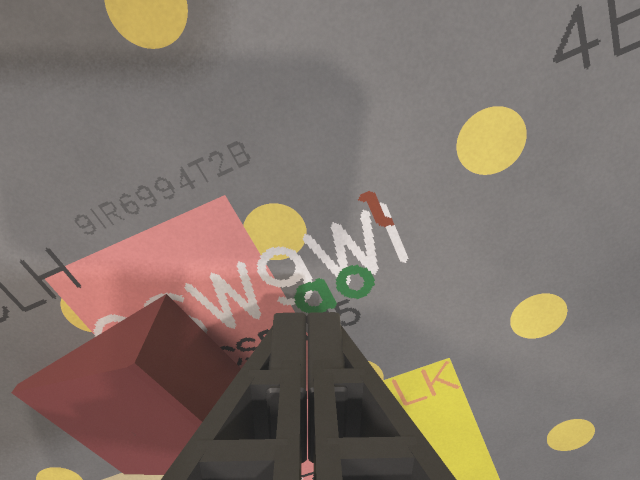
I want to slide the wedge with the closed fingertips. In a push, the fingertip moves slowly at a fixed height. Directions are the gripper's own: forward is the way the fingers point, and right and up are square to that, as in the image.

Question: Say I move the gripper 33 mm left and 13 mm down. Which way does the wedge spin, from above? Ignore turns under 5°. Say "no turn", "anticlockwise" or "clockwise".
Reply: anticlockwise
